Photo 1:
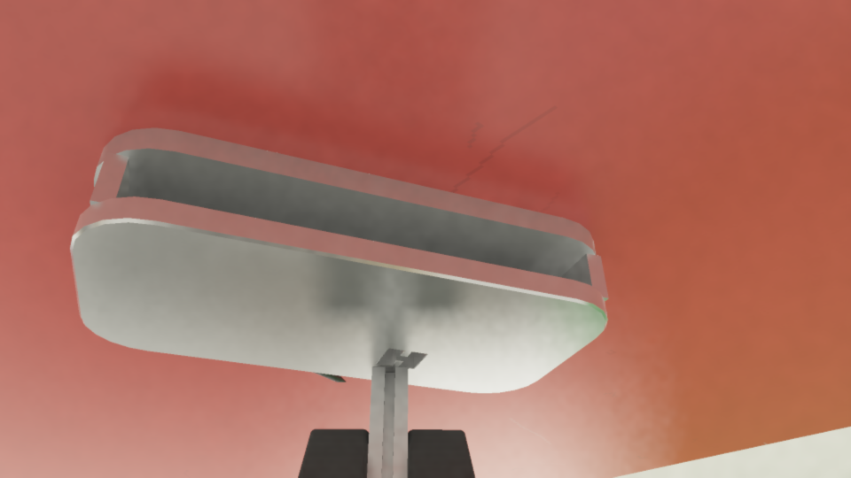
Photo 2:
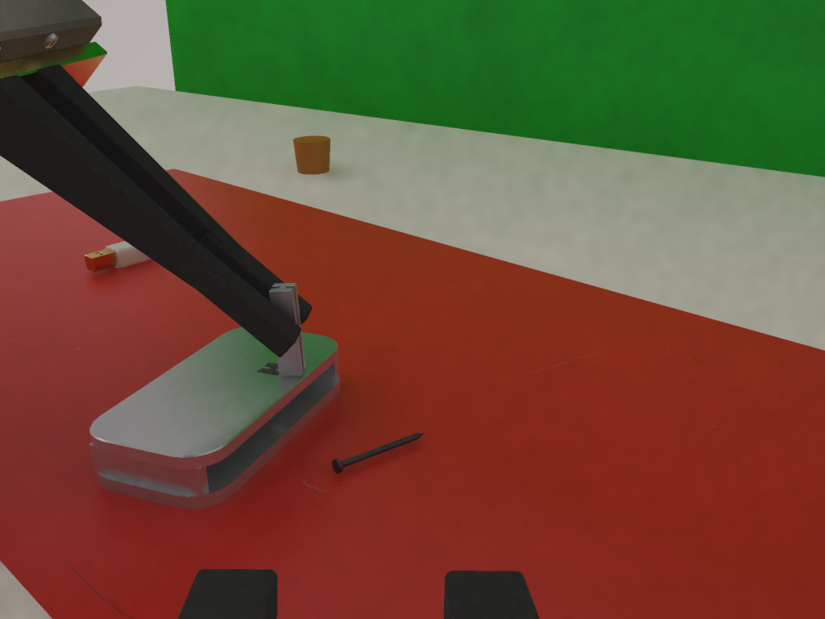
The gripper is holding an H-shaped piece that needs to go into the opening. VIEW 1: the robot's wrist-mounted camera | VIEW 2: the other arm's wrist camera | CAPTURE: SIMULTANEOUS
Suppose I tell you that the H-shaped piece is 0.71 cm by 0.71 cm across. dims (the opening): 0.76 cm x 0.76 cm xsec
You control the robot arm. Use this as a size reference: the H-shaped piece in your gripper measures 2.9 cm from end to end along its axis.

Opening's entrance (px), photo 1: (401, 359)
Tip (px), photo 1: (390, 374)
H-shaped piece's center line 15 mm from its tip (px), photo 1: (388, 449)
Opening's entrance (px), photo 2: (273, 368)
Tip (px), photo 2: (292, 371)
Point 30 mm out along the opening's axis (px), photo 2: (266, 280)
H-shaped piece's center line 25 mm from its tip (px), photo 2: (284, 298)
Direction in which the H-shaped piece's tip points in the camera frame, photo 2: [0.06, 0.93, 0.37]
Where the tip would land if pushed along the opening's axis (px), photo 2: (292, 372)
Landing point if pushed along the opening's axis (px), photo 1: (390, 372)
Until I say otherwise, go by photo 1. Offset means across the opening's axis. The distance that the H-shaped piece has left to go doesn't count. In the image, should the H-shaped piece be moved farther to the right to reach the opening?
Yes
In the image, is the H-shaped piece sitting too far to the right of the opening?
No
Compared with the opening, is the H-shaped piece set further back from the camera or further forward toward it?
Further back
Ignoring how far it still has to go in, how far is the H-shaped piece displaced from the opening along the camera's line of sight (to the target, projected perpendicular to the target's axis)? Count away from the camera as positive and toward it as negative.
+6.8 mm
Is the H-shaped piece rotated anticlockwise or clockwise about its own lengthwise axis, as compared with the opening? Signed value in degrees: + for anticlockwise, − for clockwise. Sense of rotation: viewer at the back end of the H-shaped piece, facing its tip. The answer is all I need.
18
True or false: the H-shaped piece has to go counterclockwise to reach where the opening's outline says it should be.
False.
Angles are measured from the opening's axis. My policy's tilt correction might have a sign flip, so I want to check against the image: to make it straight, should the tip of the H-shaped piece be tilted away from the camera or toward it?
The tip should be tilted toward the camera.
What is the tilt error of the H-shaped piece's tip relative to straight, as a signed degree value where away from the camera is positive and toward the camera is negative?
+2°
